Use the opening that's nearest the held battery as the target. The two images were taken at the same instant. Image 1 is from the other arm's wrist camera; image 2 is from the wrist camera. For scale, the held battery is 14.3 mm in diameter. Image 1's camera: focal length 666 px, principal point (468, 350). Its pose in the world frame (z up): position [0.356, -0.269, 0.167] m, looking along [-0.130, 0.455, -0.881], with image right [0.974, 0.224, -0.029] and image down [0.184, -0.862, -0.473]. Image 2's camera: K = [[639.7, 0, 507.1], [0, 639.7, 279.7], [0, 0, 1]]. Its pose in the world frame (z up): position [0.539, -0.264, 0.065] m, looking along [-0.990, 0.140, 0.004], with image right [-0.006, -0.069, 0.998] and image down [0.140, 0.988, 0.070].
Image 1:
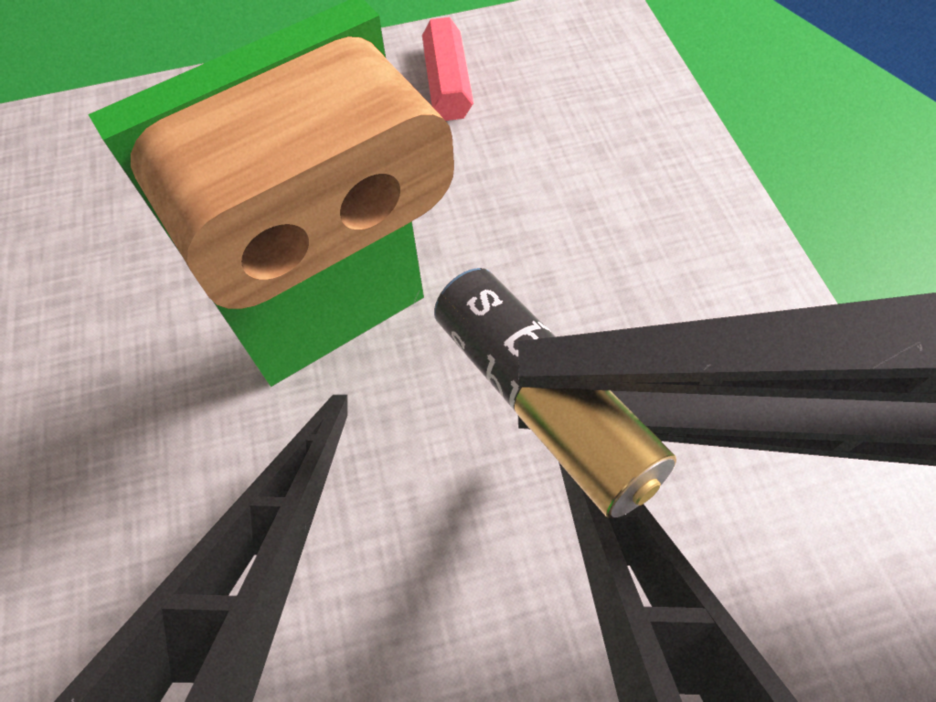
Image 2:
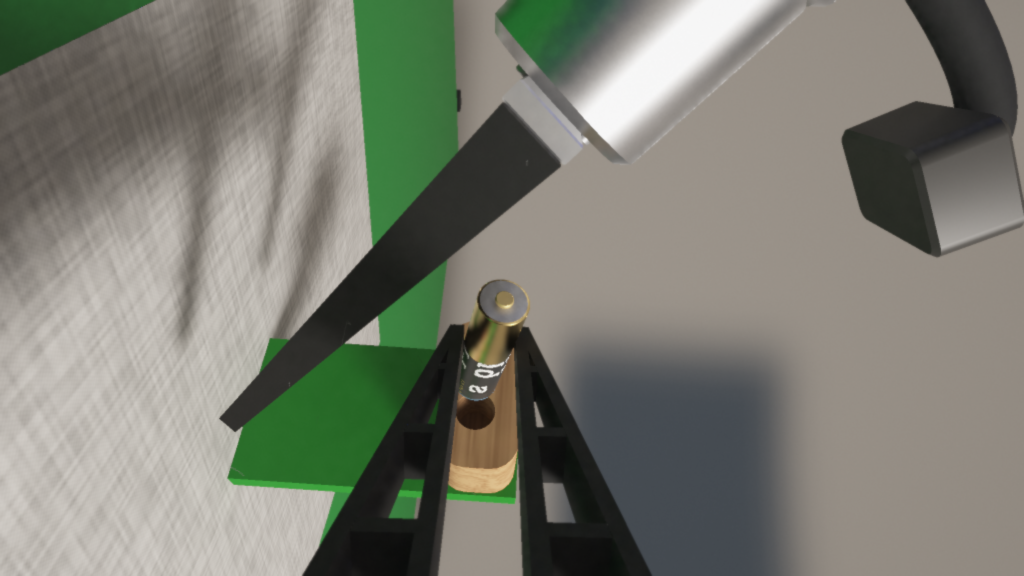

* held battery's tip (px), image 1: (464, 297)
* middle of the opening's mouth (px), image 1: (370, 202)
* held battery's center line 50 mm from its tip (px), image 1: (643, 488)
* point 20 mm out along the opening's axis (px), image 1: (421, 265)
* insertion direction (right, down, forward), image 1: [-0.57, -0.72, 0.40]
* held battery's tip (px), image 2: (475, 380)
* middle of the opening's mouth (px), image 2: (475, 410)
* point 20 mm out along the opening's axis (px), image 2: (475, 387)
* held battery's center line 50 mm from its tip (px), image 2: (504, 301)
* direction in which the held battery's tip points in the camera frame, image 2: [-0.19, 0.54, 0.82]
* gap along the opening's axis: 31.4 mm
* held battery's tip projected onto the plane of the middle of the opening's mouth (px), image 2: (475, 417)
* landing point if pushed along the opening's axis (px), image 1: (381, 196)
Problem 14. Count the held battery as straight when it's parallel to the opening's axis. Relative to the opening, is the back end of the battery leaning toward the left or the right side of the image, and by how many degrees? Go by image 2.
Toward the right side, 9 degrees
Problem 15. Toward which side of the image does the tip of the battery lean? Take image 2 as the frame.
Left
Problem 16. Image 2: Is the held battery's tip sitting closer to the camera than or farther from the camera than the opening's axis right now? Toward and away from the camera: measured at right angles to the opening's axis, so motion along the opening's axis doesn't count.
closer
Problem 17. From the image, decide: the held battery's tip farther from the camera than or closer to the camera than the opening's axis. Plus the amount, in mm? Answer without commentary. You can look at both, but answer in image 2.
closer, 2.6 mm
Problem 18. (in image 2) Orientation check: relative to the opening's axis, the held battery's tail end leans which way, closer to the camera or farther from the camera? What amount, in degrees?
closer, 1°
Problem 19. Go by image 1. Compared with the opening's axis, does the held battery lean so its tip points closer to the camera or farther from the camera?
farther
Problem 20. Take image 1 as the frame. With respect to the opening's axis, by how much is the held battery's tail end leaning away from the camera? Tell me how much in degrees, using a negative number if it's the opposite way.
-8
